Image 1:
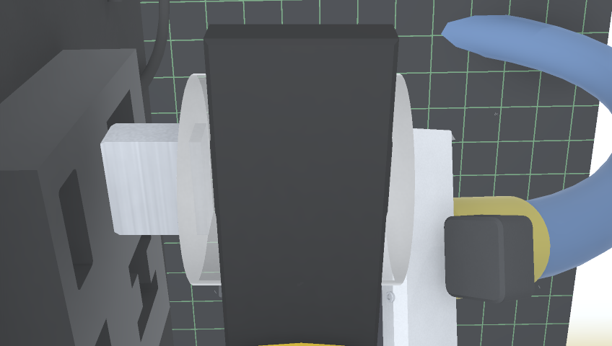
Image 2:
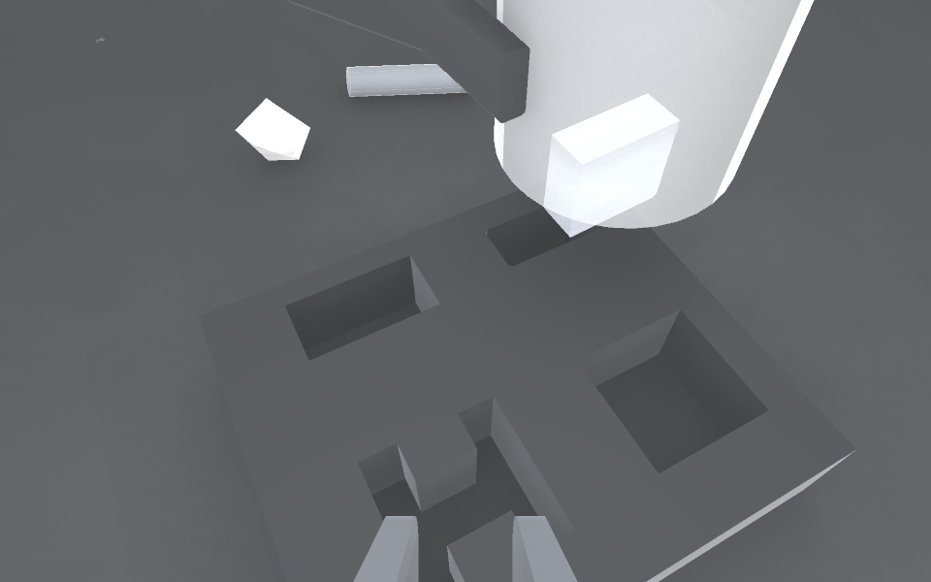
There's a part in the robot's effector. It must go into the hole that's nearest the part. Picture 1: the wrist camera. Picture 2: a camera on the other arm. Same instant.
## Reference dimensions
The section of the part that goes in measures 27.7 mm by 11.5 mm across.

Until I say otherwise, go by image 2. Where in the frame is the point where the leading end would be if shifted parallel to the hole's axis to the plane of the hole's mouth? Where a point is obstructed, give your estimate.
(593, 228)
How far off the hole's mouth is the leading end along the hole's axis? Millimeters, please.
10 mm
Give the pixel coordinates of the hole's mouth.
(545, 228)
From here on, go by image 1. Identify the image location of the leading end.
(112, 179)
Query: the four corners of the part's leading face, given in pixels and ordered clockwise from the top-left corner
(111, 125), (124, 210), (114, 232), (100, 144)
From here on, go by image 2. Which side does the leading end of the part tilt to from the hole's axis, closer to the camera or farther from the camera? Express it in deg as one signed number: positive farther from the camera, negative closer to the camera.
+0.7
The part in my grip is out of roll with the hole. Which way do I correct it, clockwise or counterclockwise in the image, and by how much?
Clockwise, by 2.3°.
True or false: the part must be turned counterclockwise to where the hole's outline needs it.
False
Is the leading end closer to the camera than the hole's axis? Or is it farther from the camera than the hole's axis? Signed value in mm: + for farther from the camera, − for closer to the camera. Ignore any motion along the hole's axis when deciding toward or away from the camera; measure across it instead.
+3
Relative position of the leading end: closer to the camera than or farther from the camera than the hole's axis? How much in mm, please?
Farther, 3 mm
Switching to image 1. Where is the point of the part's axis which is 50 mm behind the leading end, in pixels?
(301, 179)
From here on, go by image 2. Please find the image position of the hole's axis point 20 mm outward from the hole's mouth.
(553, 174)
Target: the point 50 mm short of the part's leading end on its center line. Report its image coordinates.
(638, 26)
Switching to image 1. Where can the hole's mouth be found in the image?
(77, 229)
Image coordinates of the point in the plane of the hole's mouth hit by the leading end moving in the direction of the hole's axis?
(76, 180)
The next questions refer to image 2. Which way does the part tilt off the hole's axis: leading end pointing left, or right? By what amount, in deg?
Right, 0.8 degrees
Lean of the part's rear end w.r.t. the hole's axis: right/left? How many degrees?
Left, 0.8 degrees
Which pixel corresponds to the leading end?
(599, 203)
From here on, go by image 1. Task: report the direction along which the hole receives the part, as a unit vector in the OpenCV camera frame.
[-1.00, 0.02, 0.01]
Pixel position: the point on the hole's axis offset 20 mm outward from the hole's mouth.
(152, 228)
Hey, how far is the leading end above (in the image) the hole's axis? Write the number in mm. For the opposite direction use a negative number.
+13
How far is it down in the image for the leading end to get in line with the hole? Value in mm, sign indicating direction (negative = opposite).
+13
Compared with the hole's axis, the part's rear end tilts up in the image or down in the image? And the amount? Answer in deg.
Down, 0.9 degrees
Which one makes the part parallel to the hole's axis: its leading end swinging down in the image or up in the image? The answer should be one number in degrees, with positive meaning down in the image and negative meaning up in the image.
+0.9
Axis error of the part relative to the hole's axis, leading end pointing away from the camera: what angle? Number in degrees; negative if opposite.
-0.5
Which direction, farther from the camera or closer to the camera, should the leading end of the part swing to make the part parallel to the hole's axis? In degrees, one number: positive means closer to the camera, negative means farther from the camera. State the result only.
-0.5
